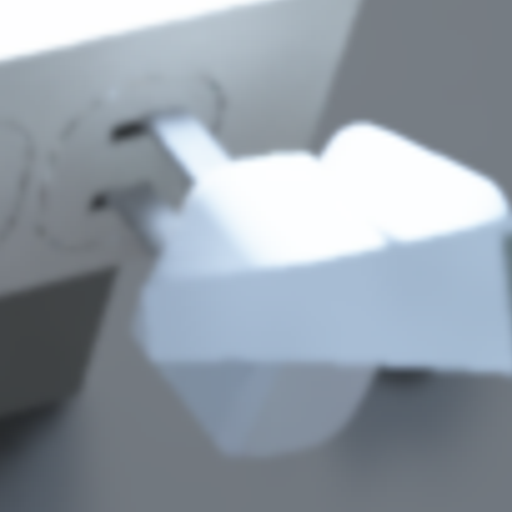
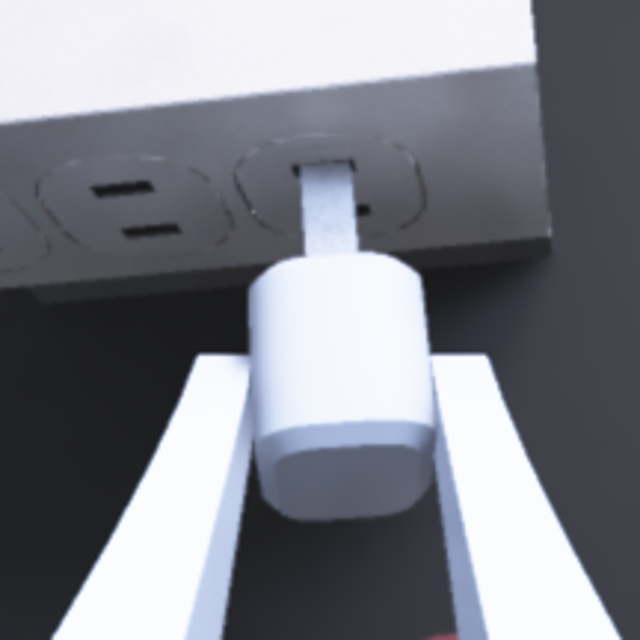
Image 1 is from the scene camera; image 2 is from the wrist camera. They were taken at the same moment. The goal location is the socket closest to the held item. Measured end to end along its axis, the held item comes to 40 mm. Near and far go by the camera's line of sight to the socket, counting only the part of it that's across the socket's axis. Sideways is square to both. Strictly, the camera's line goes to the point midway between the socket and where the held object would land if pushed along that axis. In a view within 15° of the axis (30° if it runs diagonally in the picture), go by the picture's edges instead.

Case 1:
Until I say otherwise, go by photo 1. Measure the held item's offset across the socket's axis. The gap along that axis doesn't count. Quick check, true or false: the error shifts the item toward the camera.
True
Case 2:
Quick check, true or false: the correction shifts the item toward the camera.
False
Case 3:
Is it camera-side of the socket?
Yes.
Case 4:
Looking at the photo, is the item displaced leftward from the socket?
No
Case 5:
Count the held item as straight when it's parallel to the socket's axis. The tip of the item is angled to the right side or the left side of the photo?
It is angled to the left side.
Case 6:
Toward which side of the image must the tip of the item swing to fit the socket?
Right
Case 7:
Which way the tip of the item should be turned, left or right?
It should be turned to the right.
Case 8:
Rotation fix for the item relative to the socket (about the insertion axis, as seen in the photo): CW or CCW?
CCW
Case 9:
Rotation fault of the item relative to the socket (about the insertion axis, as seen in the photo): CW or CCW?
CW
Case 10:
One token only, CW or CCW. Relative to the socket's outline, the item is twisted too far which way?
CW
